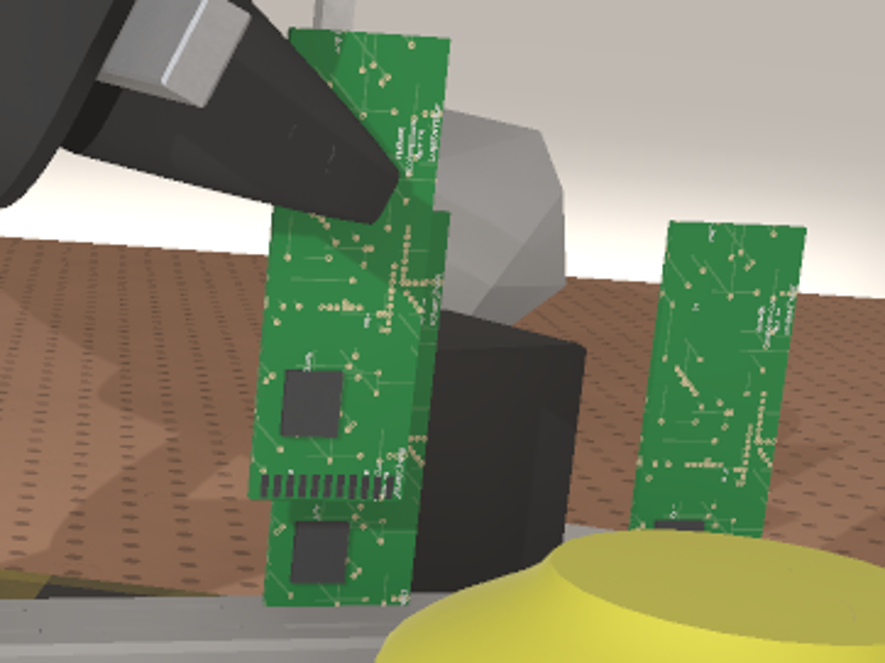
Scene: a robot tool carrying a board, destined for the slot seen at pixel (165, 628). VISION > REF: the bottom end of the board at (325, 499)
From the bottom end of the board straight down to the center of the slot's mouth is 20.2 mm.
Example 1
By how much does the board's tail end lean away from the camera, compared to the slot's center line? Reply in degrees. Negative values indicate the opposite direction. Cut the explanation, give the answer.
0

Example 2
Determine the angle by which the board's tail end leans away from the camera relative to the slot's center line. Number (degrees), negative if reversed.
0

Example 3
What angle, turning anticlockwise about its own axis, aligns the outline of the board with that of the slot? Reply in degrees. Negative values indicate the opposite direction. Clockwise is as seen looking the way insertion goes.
0

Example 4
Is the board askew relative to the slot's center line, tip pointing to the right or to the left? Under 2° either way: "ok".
ok

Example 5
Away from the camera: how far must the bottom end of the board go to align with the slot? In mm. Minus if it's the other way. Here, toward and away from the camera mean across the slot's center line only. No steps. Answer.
-7.2

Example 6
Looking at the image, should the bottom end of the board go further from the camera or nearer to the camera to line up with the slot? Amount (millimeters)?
7.2 mm nearer

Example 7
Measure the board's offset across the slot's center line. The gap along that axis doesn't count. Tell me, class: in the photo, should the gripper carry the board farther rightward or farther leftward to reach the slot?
It should carry it farther leftward.

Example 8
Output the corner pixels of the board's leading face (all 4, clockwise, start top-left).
(247, 498), (398, 498), (402, 501), (250, 500)

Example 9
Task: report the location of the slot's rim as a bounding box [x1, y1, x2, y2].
[84, 625, 245, 632]

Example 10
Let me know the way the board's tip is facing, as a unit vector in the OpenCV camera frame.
[-0.07, 0.97, 0.23]

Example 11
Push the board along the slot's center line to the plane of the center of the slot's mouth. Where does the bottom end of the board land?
(313, 627)

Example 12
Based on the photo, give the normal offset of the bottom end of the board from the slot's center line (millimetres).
23.3
